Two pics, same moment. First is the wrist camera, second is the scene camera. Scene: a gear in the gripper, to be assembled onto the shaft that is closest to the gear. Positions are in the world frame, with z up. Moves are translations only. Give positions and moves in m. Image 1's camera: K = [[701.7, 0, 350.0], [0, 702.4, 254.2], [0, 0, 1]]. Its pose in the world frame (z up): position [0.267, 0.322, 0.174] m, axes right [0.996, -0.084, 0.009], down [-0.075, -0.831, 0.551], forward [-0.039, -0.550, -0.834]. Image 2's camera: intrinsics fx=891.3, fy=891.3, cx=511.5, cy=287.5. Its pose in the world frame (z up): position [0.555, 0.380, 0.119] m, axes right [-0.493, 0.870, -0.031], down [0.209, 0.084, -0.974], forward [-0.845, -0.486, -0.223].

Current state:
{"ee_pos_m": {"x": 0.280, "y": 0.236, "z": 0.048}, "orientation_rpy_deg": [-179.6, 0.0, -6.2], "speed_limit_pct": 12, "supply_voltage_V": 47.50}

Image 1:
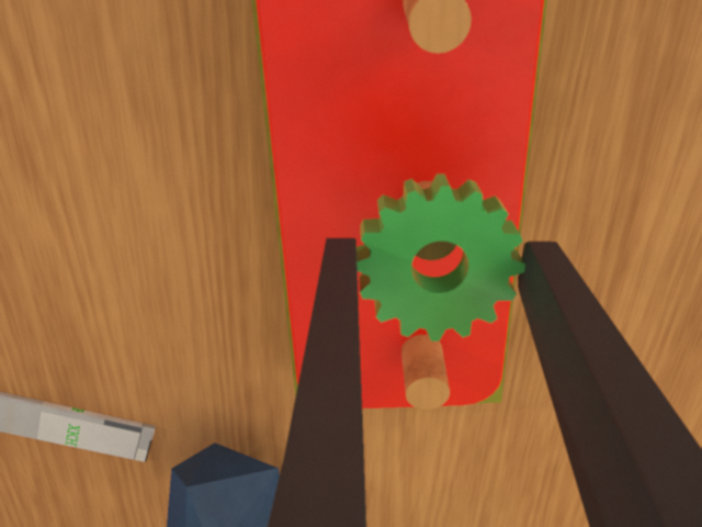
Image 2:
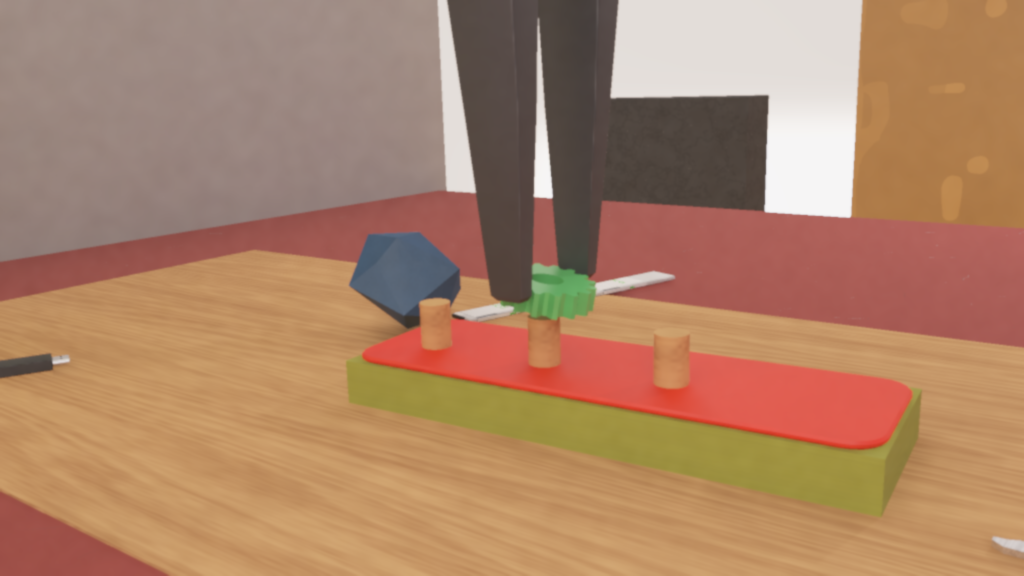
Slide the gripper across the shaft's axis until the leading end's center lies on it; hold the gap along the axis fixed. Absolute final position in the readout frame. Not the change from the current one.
{"x": 0.280, "y": 0.236, "z": 0.048}
